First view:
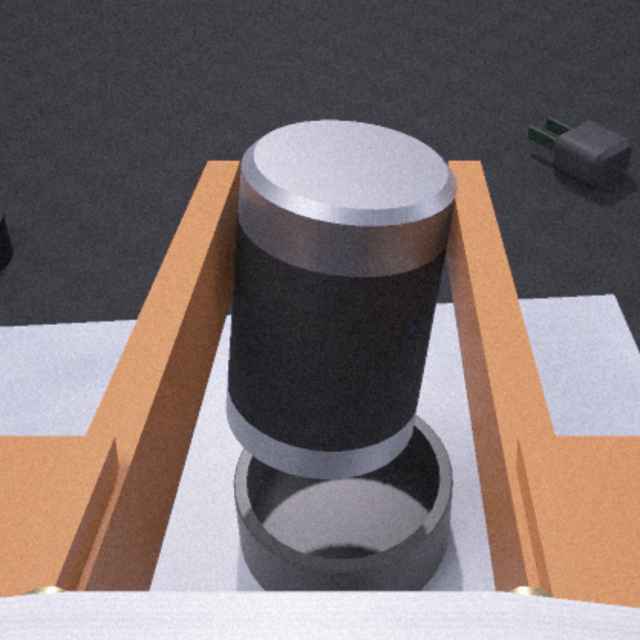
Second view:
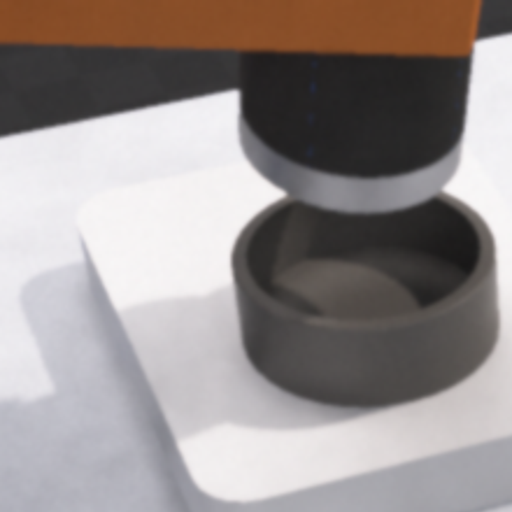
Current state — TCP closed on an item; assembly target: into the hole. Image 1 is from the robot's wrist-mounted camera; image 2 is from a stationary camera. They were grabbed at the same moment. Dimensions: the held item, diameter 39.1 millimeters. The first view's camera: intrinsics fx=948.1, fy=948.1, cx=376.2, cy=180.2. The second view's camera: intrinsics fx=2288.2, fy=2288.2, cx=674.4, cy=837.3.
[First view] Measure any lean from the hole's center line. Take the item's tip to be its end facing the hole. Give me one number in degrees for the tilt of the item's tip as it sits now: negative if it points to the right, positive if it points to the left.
+7°

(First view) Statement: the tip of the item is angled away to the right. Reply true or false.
false

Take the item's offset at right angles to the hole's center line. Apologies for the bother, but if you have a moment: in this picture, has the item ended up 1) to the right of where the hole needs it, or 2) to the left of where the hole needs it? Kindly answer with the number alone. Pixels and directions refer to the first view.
2

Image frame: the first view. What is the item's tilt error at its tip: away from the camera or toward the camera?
The tip is off by 6° toward the camera.

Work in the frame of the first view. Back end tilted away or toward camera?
away
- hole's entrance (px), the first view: (343,473)
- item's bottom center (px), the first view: (320,416)
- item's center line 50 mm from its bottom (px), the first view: (345,208)
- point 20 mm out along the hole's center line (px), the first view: (341,409)
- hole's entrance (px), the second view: (363,250)
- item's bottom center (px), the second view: (350,149)
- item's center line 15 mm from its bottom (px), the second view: (355,76)
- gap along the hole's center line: 0.0178 m
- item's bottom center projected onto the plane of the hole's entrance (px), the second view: (359,236)
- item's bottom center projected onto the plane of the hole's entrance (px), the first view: (322,472)
